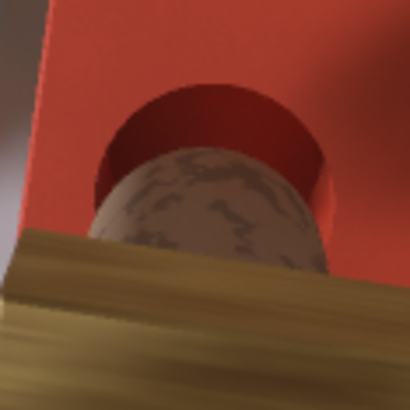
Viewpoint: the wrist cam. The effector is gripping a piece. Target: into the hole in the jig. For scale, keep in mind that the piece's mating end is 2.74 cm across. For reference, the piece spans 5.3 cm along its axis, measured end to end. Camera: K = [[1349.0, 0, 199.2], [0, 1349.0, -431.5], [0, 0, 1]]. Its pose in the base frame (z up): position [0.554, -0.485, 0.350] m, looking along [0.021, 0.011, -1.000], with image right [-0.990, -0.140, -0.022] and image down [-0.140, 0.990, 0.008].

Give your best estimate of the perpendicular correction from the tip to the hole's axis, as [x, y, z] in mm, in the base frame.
[-0.7, -1.4, 0.0]
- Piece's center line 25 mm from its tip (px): (200, 380)
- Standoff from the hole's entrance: 12.3 mm
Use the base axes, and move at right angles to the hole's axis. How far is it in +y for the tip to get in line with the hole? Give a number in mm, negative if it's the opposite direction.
-1.4
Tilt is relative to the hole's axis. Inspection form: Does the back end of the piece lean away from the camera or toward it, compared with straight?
The back end leans 5° toward the camera.
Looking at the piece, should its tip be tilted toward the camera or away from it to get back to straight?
toward
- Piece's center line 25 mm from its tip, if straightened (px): (200, 404)
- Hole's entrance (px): (213, 203)
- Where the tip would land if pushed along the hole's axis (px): (206, 213)
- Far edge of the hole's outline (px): (210, 322)
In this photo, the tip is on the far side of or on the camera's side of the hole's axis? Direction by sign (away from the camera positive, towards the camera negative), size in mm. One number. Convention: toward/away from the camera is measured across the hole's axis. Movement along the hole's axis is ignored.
1.3
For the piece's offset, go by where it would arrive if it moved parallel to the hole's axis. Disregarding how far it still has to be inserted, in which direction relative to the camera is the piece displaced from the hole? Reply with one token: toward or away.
away
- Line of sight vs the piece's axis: 23°
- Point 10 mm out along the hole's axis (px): (212, 244)
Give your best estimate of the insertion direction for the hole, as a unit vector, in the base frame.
[0.00, 0.00, -1.00]
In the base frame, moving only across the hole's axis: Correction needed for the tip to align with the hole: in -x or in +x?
-x
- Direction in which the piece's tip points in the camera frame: [0.02, 0.08, 1.00]
